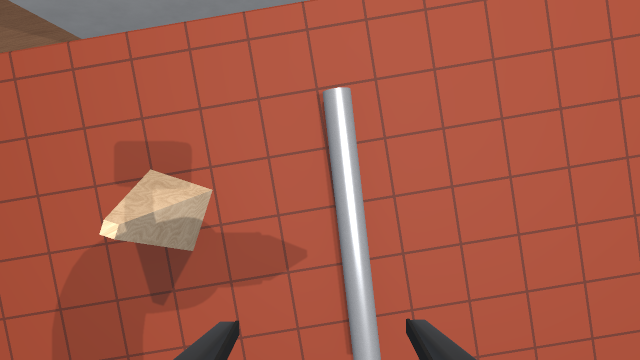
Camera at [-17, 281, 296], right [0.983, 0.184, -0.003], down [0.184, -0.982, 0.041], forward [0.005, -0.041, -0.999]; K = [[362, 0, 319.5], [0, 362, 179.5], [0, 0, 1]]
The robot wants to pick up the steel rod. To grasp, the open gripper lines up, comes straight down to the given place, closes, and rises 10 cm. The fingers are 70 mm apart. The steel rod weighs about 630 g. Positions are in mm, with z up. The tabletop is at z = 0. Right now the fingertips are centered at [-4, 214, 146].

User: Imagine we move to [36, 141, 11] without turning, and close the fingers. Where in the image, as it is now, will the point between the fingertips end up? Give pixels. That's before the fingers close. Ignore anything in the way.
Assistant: [353, 348]

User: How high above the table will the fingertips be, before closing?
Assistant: 11 mm

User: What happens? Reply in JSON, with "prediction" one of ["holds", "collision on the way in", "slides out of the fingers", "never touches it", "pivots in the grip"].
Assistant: {"prediction": "pivots in the grip"}

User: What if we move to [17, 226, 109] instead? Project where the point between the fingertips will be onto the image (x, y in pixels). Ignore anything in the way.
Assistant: [364, 280]
